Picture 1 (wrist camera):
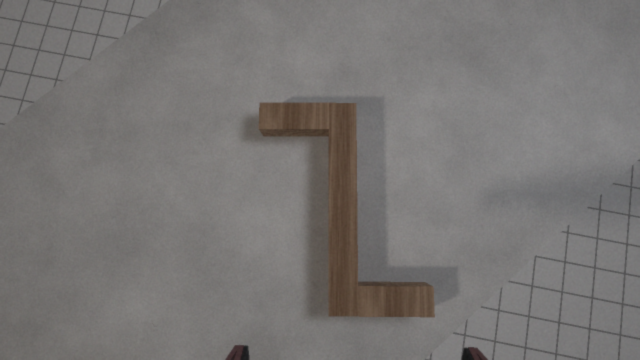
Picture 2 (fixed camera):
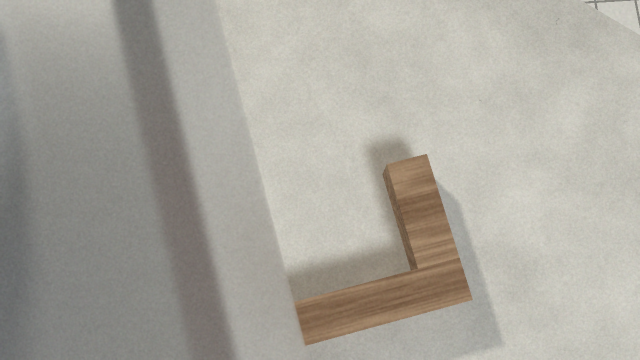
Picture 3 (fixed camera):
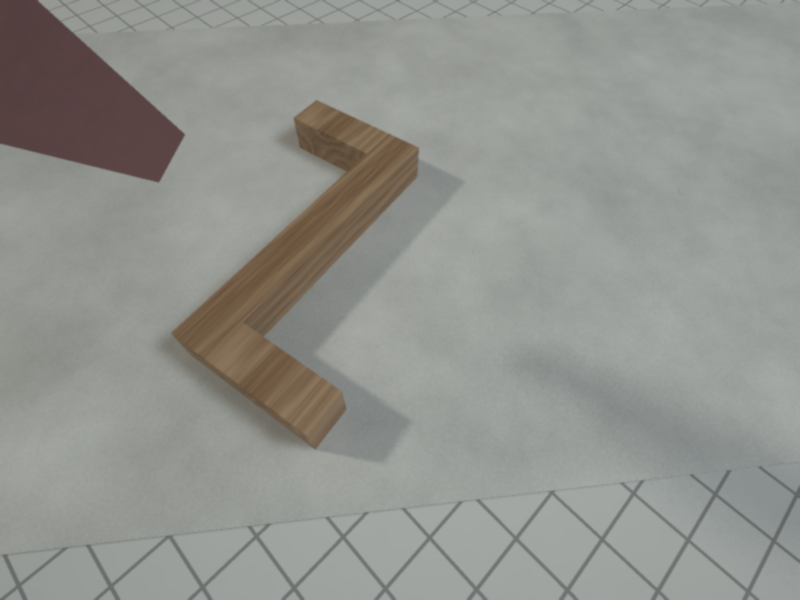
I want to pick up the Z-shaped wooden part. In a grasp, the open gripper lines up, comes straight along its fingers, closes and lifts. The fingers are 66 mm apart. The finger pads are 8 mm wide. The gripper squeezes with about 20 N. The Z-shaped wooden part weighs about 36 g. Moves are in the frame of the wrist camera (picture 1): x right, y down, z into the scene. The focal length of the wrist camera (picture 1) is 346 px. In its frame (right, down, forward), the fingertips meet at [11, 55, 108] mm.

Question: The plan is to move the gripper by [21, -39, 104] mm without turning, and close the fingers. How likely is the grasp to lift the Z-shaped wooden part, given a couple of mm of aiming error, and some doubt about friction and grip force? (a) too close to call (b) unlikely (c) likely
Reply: c

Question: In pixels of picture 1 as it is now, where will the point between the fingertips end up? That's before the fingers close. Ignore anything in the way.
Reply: [372, 205]

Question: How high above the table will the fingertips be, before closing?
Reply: 7 mm
